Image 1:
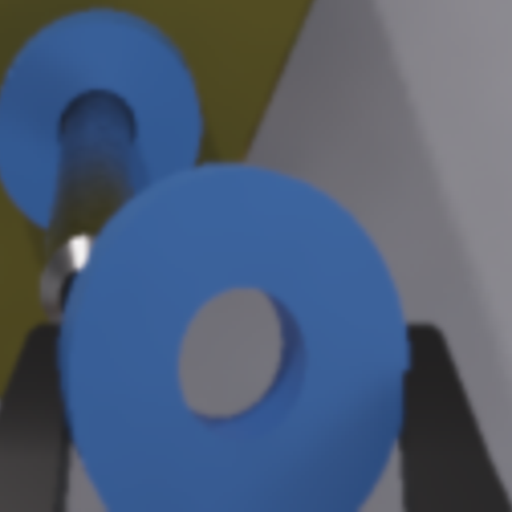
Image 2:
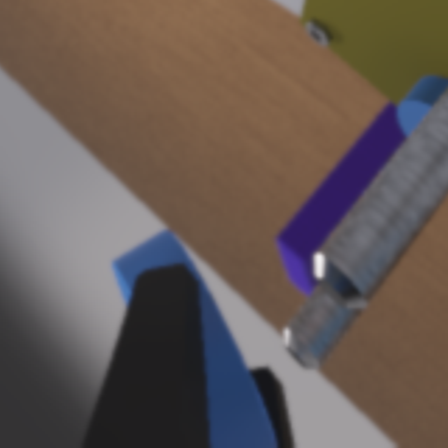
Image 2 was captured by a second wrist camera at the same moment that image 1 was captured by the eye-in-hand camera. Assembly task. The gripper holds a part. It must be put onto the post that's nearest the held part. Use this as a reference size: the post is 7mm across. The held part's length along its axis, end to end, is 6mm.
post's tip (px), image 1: (87, 296)
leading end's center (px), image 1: (222, 344)
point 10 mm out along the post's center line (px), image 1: (83, 362)
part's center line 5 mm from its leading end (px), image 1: (239, 359)
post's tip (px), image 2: (331, 291)
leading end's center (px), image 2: (218, 337)
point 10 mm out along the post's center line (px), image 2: (267, 375)
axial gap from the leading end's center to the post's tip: 11.9 mm
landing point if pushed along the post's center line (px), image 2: (299, 236)
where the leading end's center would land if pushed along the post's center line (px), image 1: (209, 268)

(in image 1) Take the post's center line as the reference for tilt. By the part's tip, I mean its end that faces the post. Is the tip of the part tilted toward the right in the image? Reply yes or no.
no

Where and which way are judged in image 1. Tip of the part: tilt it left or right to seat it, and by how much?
Right by 9°

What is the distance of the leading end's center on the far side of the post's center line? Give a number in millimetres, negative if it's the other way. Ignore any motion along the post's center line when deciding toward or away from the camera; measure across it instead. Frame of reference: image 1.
-1.0

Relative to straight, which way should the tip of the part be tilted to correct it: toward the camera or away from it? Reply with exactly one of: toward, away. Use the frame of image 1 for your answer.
toward

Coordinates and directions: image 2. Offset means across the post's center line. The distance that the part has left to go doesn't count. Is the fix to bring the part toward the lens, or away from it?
Away from the lens, 7.1 mm.

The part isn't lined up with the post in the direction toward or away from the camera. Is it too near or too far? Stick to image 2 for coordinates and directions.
Too near

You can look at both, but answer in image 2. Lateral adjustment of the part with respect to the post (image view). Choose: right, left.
Right

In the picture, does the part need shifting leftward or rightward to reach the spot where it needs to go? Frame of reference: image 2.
It needs shifting rightward.
